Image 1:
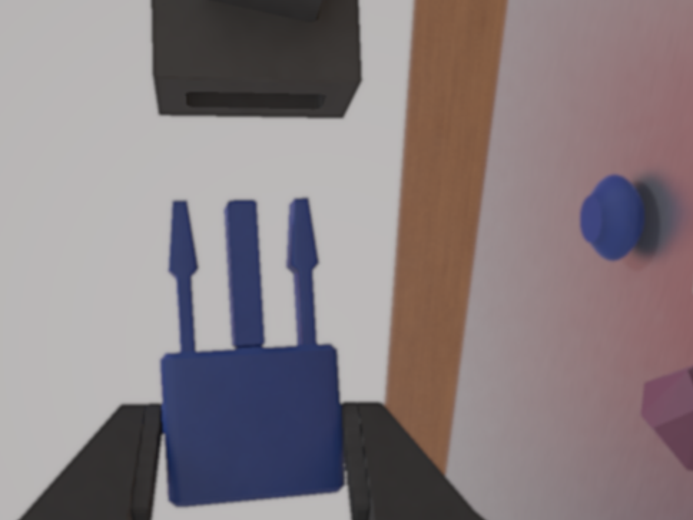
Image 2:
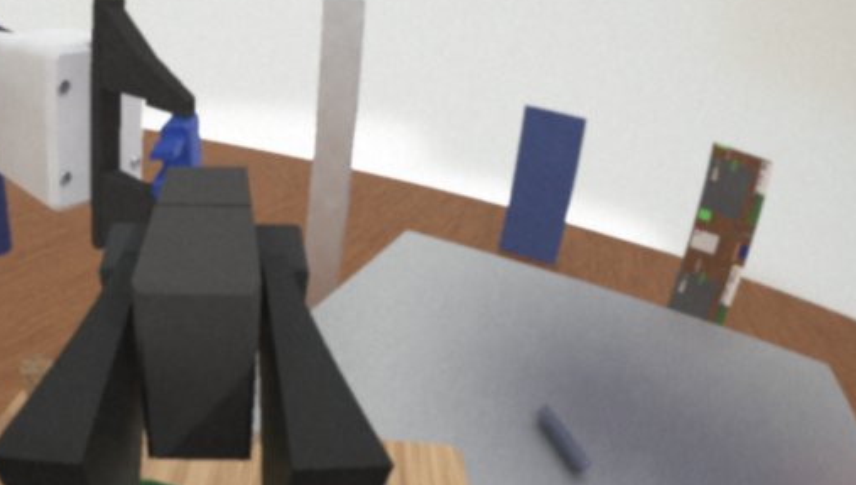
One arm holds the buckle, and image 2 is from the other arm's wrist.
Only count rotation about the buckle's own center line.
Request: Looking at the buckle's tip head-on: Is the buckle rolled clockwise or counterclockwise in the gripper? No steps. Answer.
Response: Counterclockwise
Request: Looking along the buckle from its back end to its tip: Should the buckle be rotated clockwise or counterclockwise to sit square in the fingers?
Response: Counterclockwise
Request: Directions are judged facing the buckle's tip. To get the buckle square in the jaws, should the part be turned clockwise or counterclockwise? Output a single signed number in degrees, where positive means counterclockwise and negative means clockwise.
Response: -7
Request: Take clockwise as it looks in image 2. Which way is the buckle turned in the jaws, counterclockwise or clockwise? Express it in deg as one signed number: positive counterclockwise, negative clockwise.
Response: 7
